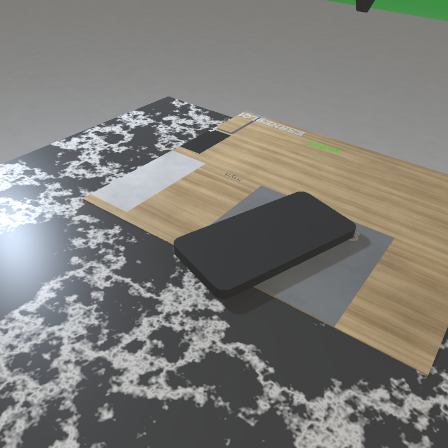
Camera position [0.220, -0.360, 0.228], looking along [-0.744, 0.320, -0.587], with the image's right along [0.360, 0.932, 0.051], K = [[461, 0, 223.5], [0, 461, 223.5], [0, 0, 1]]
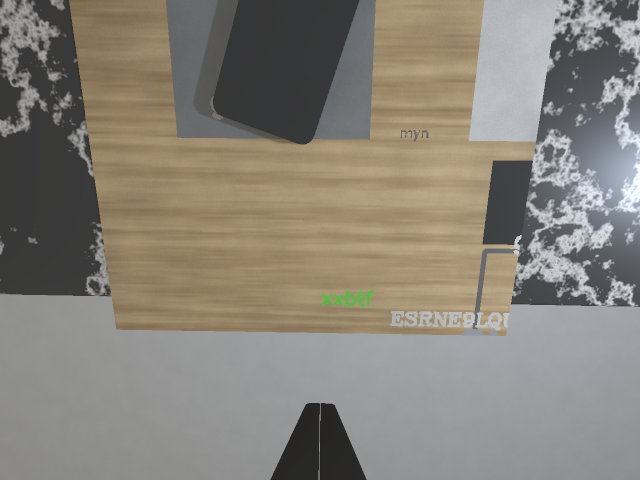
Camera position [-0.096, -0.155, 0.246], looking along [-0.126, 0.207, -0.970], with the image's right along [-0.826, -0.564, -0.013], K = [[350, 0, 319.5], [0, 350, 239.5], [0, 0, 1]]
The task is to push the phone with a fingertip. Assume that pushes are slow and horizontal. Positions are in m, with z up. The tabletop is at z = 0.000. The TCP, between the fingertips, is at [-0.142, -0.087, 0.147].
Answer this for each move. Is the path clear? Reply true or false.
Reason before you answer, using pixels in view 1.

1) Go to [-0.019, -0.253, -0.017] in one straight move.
Path of the gripper's tip: [361, 11] to [225, 281]
Height above the table: 0.147 m to -0.017 m
After 0.223 m, a finger hits the phone at [249, 234].
Answer: false
